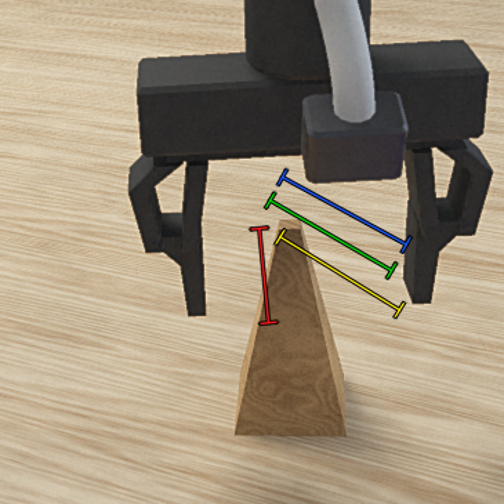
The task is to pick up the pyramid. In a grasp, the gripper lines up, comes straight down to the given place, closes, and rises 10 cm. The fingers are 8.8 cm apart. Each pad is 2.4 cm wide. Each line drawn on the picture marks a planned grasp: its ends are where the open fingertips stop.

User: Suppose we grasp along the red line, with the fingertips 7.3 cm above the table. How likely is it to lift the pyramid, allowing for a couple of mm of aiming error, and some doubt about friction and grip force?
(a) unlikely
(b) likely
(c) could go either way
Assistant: b
